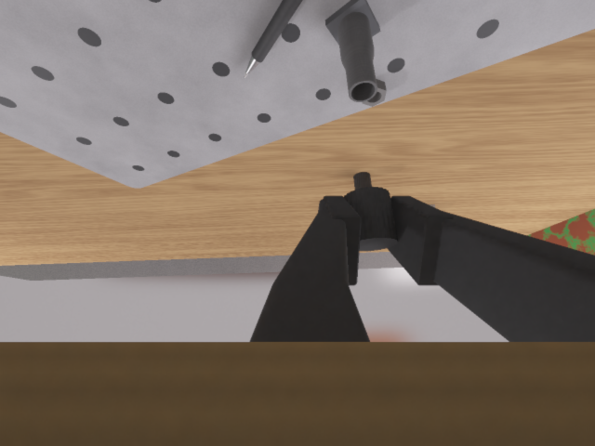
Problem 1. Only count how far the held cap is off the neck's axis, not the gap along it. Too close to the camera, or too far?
Too close.

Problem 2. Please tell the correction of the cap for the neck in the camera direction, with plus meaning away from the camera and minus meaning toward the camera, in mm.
+5 mm

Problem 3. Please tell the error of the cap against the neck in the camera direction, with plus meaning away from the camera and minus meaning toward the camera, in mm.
-5 mm

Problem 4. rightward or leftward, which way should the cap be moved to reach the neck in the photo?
rightward

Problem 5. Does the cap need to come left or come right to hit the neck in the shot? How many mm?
Right, 5 mm
